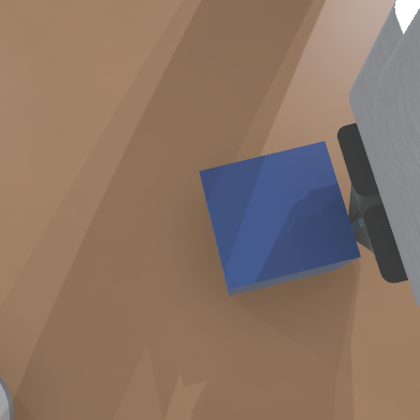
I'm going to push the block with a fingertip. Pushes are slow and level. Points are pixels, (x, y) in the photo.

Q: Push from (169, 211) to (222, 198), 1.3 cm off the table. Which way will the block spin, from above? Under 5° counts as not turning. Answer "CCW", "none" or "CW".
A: CW
